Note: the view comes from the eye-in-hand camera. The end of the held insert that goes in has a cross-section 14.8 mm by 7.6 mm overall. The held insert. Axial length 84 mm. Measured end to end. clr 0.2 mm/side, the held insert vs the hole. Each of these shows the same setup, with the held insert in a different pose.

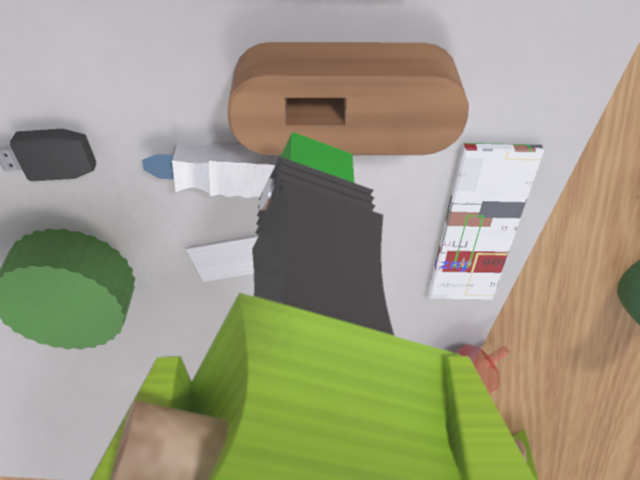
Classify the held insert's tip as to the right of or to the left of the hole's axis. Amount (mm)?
0.0 mm

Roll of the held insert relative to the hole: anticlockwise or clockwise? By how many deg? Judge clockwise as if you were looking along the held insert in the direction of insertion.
clockwise, 24°

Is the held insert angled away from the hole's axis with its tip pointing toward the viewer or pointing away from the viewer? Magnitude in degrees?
0°

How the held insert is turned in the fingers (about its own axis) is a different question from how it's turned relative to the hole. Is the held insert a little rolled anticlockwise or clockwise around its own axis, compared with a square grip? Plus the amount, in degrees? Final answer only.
clockwise, 24°
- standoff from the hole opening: 18.1 mm

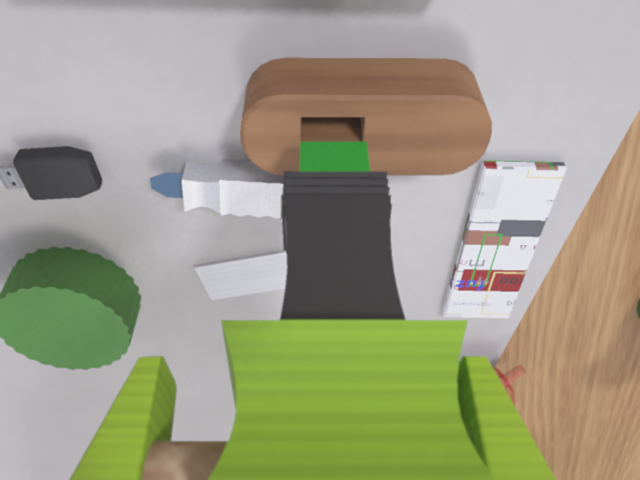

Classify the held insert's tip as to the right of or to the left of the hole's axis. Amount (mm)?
0.0 mm

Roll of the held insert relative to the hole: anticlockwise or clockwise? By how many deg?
0°

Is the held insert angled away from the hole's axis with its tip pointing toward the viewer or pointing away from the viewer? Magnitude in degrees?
0°

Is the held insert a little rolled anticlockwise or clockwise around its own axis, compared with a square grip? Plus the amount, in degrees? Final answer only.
0°
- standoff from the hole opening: 9.4 mm

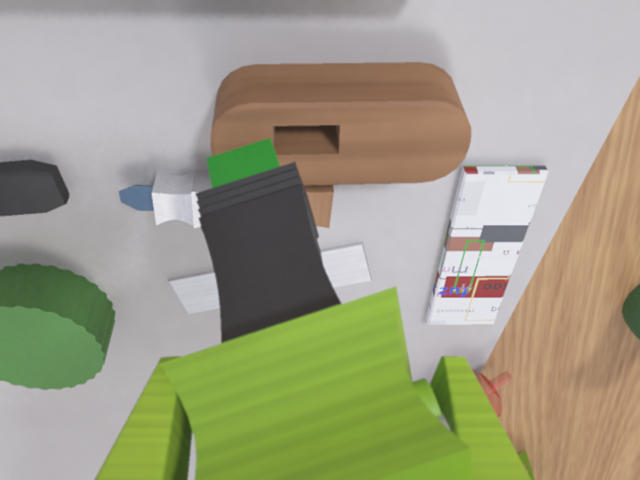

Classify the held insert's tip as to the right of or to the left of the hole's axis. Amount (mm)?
left, 14.2 mm

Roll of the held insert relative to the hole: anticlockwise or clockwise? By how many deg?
anticlockwise, 12°

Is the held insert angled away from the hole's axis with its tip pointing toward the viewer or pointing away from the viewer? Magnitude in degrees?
away, 1°

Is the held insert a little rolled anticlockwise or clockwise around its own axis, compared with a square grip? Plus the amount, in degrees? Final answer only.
anticlockwise, 12°
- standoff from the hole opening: 4.4 mm

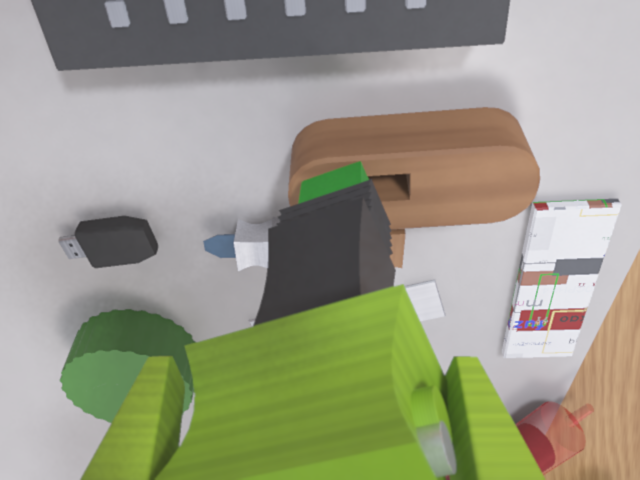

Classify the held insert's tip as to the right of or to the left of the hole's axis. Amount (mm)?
left, 9.7 mm

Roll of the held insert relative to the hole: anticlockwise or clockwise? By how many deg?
anticlockwise, 18°

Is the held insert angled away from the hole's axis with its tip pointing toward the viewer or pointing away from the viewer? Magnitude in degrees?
away, 5°

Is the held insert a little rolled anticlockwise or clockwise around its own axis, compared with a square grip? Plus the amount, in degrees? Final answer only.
anticlockwise, 24°
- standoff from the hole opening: 2.1 mm

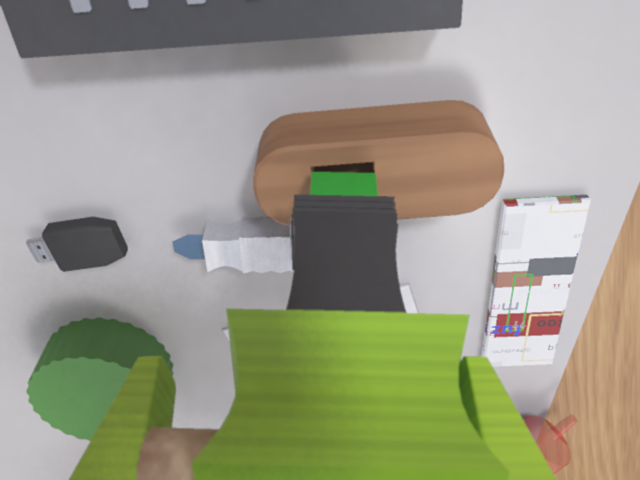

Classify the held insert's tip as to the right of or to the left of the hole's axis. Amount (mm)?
left, 0.1 mm

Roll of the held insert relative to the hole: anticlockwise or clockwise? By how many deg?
clockwise, 6°

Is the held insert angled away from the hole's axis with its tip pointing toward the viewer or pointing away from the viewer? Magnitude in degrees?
away, 1°

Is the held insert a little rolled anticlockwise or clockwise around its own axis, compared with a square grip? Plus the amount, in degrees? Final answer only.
0°
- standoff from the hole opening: 3.4 mm

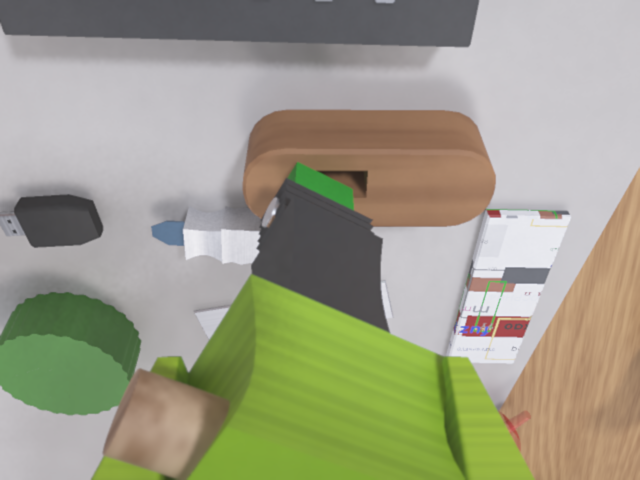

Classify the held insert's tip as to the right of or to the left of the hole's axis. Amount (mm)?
left, 4.2 mm

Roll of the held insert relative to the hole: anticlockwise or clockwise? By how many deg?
clockwise, 29°

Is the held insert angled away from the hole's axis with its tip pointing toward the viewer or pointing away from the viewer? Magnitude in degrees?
away, 6°

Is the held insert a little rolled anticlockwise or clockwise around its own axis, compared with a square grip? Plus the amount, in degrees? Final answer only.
clockwise, 29°
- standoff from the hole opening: 0.9 mm

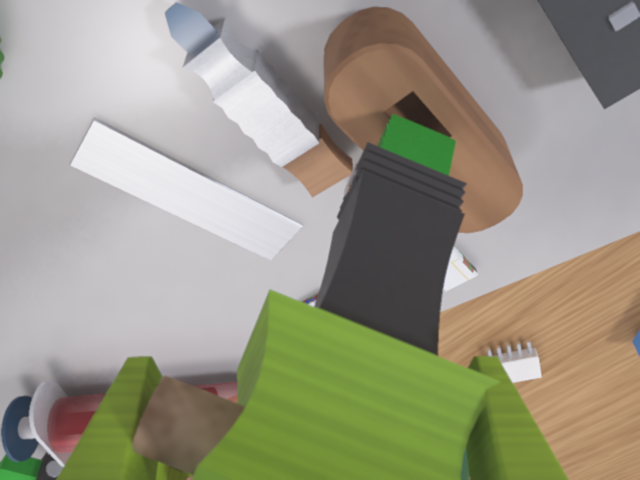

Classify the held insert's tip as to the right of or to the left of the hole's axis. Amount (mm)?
left, 0.8 mm

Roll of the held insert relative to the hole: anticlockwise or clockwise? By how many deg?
anticlockwise, 32°

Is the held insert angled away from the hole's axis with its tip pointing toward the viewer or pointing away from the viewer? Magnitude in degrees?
toward, 1°

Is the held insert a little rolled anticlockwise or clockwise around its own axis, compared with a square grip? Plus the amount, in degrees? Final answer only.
clockwise, 16°
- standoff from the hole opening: 3.0 mm

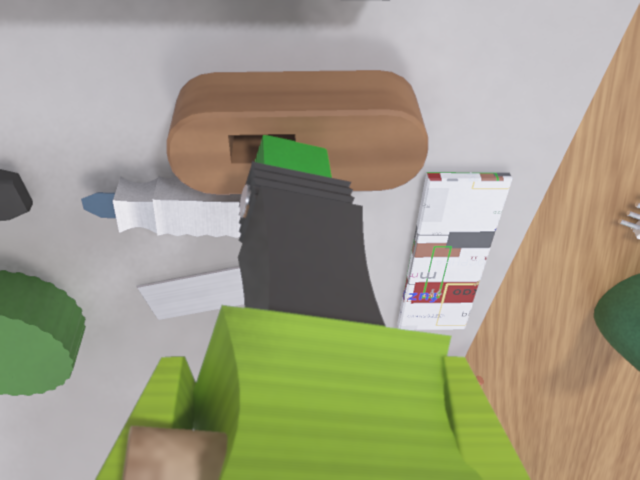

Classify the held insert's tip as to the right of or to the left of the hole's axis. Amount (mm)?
right, 6.3 mm

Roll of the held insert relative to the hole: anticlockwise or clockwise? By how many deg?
clockwise, 18°

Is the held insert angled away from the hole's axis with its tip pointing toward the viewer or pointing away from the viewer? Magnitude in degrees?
0°

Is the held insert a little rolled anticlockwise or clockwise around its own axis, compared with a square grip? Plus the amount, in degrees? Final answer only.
clockwise, 18°
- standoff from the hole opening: 2.2 mm
